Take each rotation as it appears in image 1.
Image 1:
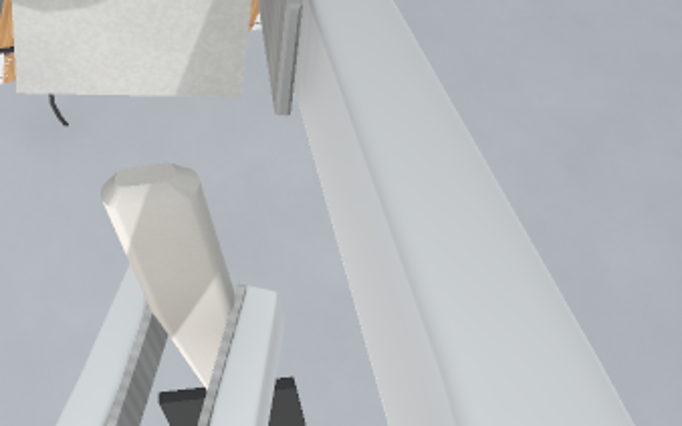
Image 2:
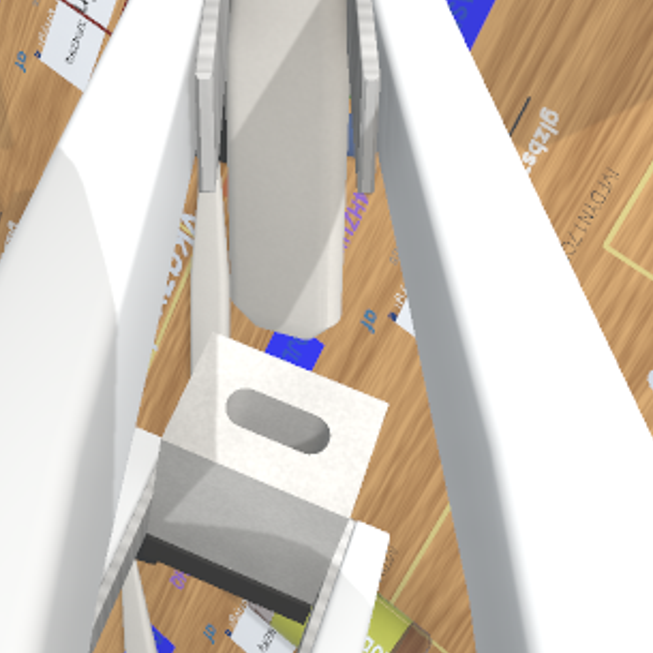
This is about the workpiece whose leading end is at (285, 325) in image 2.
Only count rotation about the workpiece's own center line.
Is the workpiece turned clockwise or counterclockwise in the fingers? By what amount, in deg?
Counterclockwise, 21°
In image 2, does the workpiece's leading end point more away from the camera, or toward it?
Away
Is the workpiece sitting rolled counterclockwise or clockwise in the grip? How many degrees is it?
Counterclockwise, 21°
